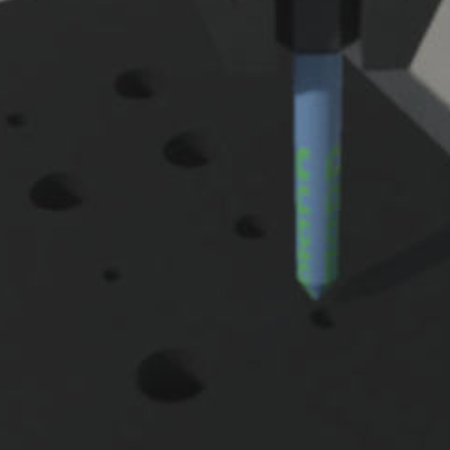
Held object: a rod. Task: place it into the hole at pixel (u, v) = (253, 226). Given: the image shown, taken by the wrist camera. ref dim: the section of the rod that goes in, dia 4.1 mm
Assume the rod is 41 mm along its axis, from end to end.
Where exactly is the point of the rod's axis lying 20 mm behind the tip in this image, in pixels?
[317, 79]
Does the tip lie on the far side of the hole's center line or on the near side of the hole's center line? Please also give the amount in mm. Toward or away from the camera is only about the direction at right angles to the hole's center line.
Near side, 14.5 mm
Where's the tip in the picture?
[317, 297]
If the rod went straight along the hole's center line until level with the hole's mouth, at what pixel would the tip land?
[317, 309]
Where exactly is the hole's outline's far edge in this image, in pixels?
[253, 214]
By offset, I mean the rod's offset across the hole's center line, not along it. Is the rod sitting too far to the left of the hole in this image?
No
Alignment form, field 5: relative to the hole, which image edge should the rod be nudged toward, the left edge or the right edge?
Left edge
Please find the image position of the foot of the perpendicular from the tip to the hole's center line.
[252, 213]
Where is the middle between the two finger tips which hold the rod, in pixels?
[317, 34]
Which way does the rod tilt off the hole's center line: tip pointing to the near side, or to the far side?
Near side
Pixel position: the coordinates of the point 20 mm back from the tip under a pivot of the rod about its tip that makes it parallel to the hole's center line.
[320, 99]
